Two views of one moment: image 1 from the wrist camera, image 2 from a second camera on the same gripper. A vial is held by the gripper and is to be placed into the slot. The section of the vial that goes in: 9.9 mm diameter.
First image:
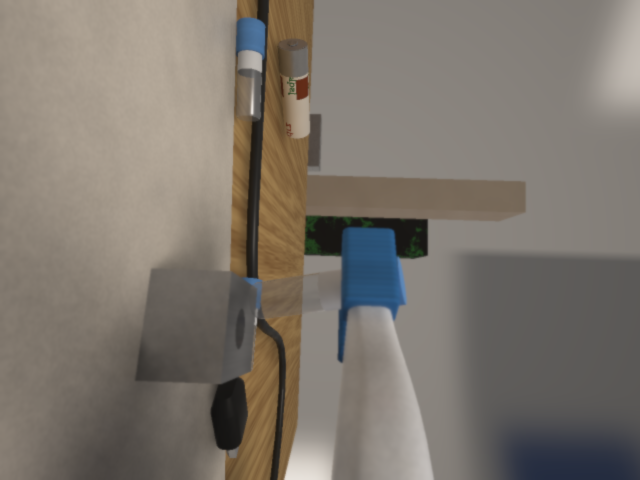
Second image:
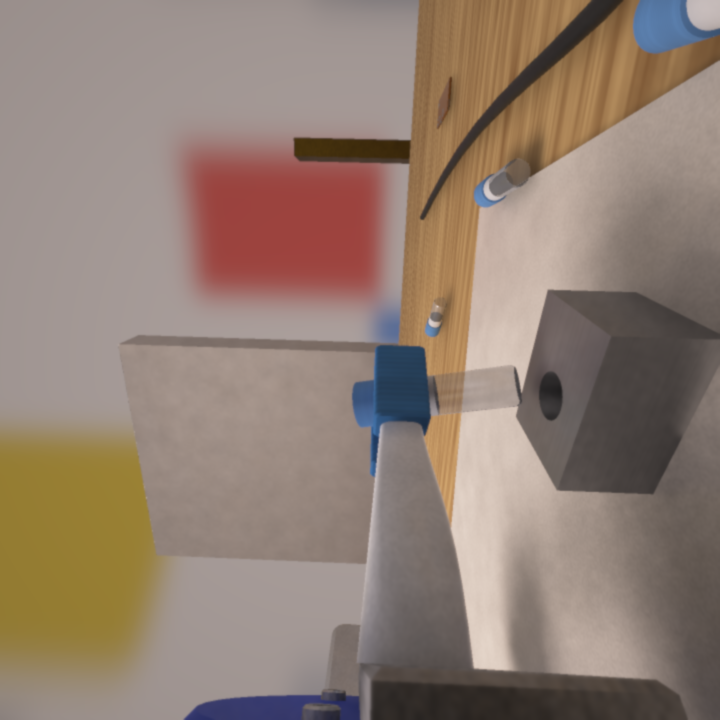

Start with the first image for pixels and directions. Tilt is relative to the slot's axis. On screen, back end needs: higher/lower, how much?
Lower, 9°
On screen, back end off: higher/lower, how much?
Higher, 9°
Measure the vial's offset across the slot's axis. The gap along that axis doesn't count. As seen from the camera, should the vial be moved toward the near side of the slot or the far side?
far
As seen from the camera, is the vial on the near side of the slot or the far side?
near
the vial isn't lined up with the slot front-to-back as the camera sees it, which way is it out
forward, toward the camera
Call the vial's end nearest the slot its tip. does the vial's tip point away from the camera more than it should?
yes
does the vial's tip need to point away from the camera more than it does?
no
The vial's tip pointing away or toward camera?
away
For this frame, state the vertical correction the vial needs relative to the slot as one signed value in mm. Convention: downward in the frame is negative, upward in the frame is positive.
-7.5 mm
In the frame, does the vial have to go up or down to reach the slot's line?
It has to go down in the frame.
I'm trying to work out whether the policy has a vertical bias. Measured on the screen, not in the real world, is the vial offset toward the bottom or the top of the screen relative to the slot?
Top
